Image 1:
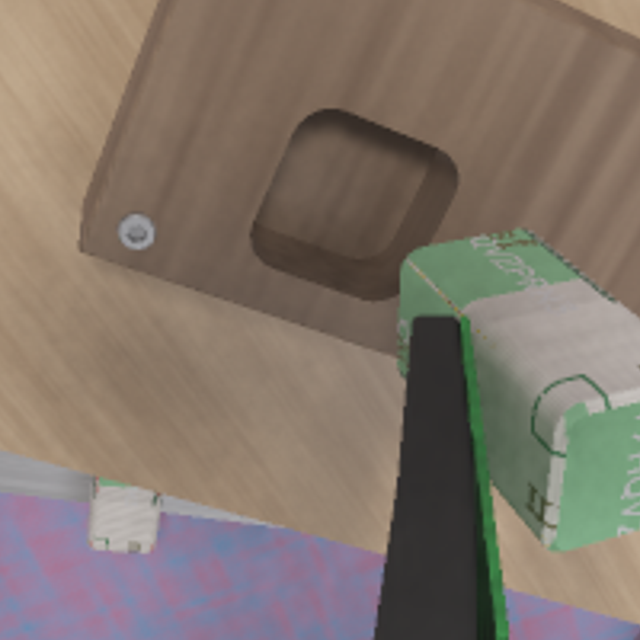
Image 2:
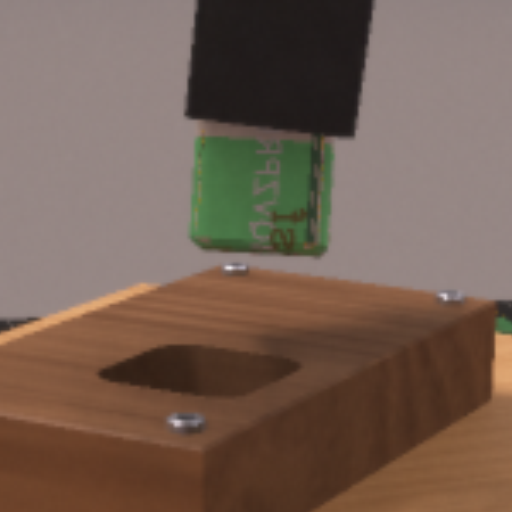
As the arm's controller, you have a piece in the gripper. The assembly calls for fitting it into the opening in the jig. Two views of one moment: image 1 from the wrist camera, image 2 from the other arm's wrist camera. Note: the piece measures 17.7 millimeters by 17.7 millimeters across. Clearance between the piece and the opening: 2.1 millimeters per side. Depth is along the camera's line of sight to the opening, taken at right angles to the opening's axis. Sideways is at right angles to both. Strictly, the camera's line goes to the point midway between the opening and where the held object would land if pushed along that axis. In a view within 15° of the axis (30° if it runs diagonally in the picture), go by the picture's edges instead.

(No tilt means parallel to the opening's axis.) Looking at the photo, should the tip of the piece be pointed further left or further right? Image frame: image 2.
It should be pointed further right.

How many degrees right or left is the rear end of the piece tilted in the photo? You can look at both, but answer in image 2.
3° right.
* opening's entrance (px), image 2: (200, 369)
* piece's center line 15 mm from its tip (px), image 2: (266, 139)
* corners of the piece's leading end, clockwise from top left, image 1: (404, 253), (529, 230), (518, 347), (400, 373)
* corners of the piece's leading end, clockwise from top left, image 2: (194, 244), (318, 251), (321, 257), (205, 250)
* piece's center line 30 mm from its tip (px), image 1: (603, 440)
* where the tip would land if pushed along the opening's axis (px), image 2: (258, 349)
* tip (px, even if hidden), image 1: (464, 302)

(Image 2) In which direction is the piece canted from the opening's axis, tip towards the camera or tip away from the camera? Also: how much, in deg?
towards, 14°

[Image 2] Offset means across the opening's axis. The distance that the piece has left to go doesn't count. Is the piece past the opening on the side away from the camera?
Yes

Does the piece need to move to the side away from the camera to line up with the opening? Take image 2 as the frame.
No
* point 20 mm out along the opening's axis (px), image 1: (381, 282)
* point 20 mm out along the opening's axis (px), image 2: (202, 217)
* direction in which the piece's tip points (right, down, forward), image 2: [-0.06, 0.99, 0.14]
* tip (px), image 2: (259, 251)

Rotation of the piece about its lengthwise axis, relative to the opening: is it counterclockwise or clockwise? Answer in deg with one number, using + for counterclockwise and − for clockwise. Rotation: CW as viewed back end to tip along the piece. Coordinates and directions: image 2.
25

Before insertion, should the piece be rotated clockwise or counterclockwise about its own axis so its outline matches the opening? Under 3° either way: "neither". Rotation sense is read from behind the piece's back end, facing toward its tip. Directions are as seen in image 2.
clockwise
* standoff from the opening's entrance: 13.6 mm
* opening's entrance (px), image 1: (354, 209)
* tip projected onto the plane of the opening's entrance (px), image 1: (440, 253)
